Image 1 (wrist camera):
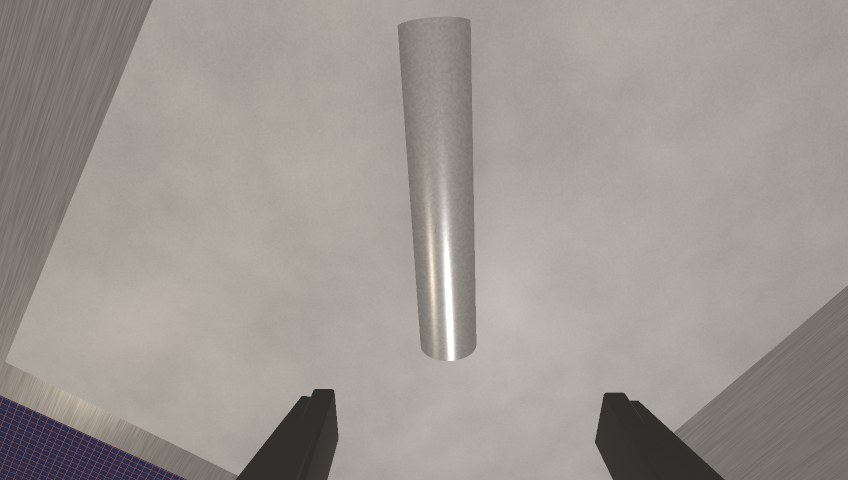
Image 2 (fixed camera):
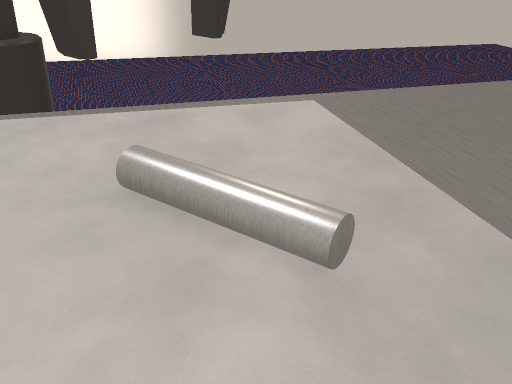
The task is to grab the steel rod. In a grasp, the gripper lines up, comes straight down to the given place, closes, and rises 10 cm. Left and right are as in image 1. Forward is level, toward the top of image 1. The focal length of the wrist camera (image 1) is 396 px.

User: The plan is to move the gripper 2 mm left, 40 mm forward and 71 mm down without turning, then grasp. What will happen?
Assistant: It's held firmly, and lifts cleanly.

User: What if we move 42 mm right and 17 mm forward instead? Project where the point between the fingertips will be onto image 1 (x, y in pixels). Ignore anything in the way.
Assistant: [644, 360]

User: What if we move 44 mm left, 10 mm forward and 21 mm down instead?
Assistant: [315, 335]
